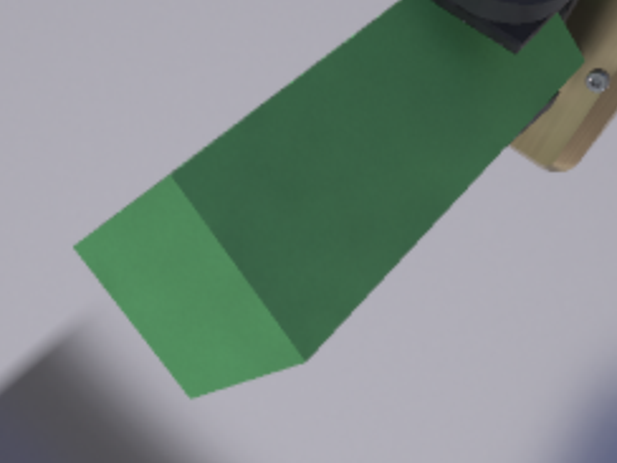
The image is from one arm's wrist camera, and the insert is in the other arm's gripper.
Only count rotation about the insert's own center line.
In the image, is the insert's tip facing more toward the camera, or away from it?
Toward
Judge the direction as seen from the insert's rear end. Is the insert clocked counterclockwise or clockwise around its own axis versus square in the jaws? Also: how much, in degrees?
Counterclockwise, 29°
